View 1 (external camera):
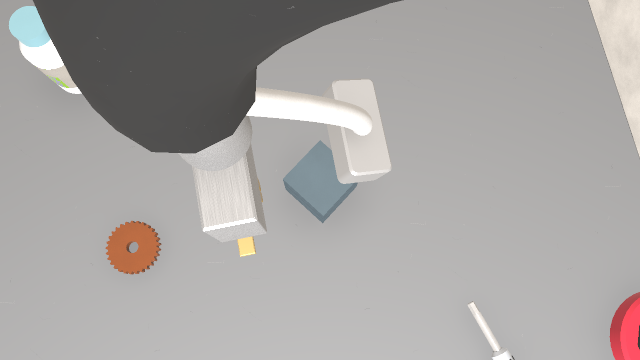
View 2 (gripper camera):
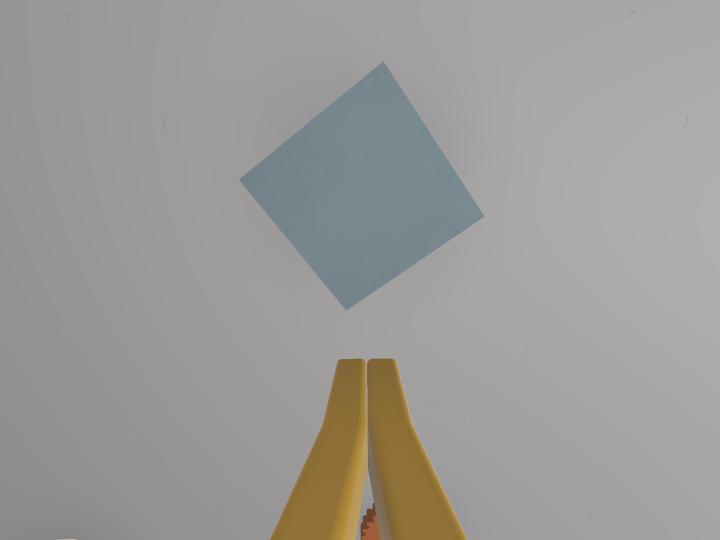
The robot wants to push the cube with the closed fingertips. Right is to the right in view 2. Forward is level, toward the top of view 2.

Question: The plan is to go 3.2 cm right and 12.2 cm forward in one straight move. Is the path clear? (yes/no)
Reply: no
